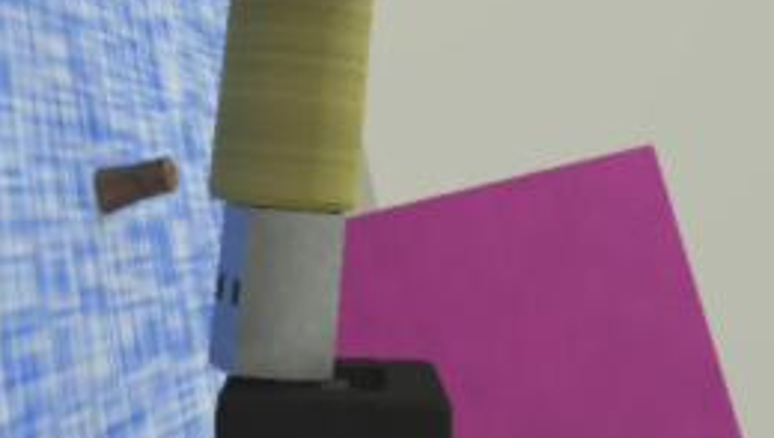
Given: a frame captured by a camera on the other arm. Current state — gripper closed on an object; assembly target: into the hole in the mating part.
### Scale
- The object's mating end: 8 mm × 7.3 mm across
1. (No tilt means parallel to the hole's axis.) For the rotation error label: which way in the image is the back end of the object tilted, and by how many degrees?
Right, 3°
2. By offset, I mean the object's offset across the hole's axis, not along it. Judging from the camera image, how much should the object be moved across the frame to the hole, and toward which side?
5.2 mm toward the right
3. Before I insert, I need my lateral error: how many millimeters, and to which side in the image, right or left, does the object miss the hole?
5.2 mm, left
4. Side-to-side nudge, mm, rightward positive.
5.2 mm
